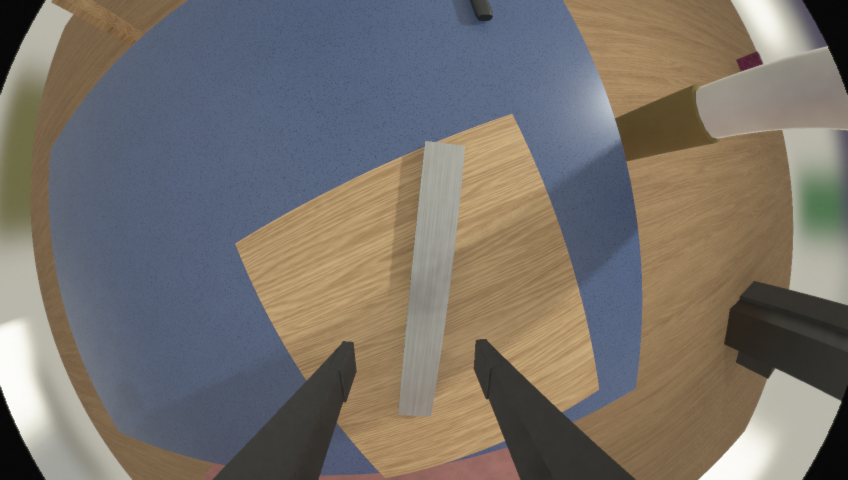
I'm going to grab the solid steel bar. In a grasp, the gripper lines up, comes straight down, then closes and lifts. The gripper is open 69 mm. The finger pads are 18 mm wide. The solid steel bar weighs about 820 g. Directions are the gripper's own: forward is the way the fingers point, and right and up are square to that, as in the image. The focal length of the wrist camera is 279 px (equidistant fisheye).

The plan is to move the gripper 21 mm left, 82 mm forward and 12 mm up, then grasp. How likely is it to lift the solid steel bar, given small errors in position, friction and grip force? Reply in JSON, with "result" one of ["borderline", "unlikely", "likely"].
{"result": "unlikely"}

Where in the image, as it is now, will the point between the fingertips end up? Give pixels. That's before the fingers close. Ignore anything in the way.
[389, 297]

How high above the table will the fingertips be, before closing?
7 mm
